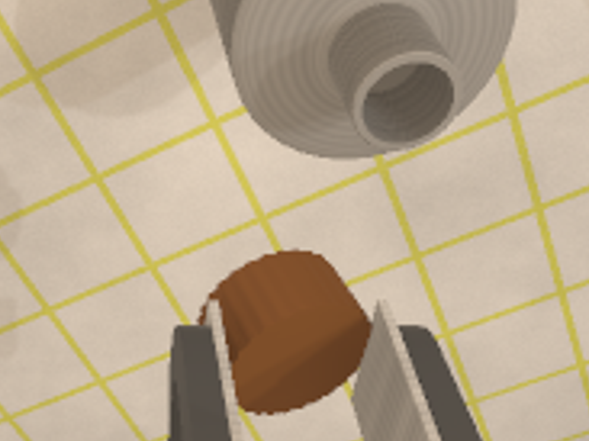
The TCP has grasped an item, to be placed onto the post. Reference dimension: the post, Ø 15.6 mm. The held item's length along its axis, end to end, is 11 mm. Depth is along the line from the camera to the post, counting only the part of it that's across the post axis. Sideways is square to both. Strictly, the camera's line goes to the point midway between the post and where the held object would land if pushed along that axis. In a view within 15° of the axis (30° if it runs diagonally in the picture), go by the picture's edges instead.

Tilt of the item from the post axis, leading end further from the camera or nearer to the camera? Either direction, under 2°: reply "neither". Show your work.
If it were straight, the item would be seen about 42° from end-on
It's seen about 52° from end-on
Its tail end leans 52 - 42 = 10° further from the camera, so its leading end points nearer to the camera
Final answer: nearer
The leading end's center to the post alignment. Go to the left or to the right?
right
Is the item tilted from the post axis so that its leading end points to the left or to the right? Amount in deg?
12° left
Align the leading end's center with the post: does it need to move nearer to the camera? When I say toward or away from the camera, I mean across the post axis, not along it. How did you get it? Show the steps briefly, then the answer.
Leading end at (266, 307), post at (407, 104)
Gap along the axis ≈ 14.4 mm
Pushed straight on, it lands at (251, 248)
Its miss has a component of 76.4 px further from the camera
Scale that way ≈ 5.42 px/mm
Offset = 76.4 / 5.42 = 14.1 mm
Final answer: yes
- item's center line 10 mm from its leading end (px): (296, 355)
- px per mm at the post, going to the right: 7.6
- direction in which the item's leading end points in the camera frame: [-0.28, -0.70, 0.66]
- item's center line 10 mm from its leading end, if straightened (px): (278, 353)
